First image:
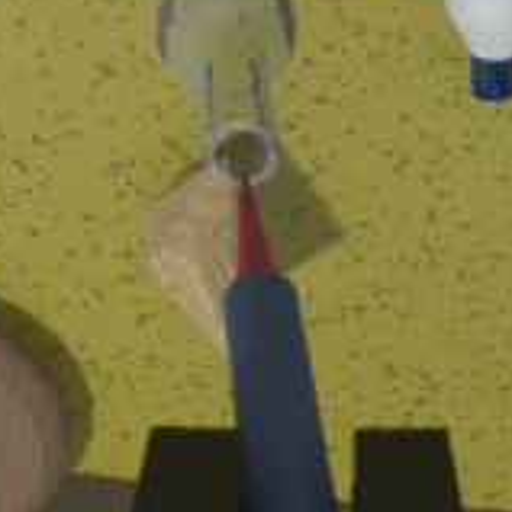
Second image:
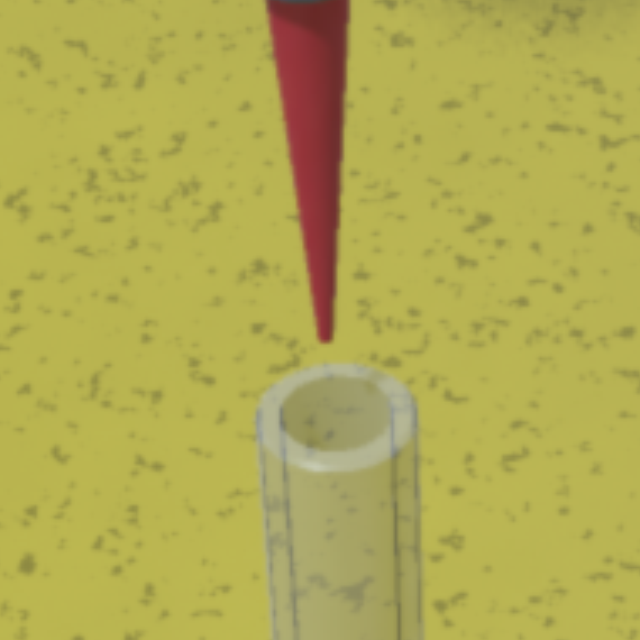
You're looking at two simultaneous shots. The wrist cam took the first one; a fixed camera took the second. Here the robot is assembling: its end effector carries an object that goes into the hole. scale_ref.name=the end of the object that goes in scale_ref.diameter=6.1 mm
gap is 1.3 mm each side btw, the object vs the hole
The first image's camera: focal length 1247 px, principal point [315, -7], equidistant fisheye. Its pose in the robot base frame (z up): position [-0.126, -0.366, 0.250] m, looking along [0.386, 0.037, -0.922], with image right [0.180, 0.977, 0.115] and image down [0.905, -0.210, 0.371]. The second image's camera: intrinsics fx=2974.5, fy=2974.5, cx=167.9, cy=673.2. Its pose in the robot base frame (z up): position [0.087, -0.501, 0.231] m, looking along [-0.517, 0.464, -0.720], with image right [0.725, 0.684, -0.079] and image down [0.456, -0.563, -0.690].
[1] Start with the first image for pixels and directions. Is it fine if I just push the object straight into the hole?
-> Yes. It's lined up and straight, so push it straight in.
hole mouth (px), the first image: [241, 155]
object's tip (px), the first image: [243, 174]
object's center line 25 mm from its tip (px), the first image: [256, 266]
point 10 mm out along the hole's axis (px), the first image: [246, 187]
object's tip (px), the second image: [325, 338]
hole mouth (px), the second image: [336, 413]
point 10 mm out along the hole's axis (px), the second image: [331, 311]
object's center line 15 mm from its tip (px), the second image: [317, 175]
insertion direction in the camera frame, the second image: [0.08, 0.69, 0.72]
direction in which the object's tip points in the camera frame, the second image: [0.08, 0.69, 0.72]
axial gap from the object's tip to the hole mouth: 7.1 mm
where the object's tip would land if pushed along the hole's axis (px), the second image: [329, 409]
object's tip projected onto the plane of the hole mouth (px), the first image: [240, 152]
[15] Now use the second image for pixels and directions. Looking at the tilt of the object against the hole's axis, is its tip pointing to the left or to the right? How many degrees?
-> 0.0°
